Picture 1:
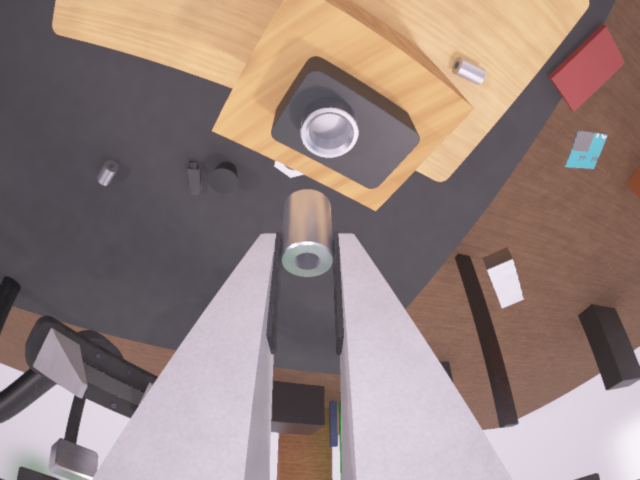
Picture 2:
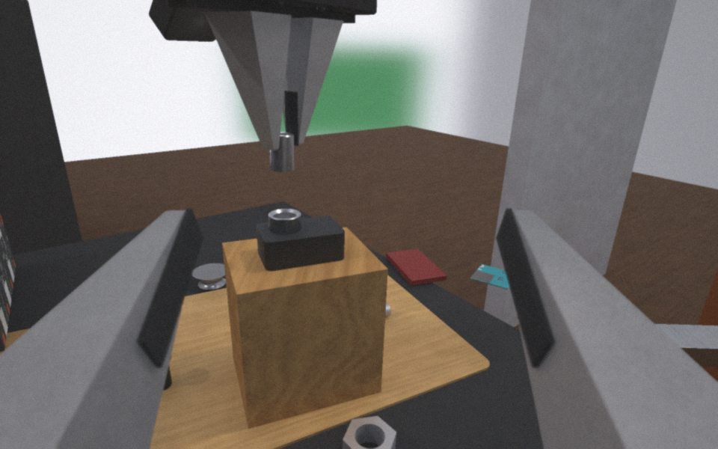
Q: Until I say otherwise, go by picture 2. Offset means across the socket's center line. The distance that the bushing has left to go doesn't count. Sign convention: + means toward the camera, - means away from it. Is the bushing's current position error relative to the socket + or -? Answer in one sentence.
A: The error is +.
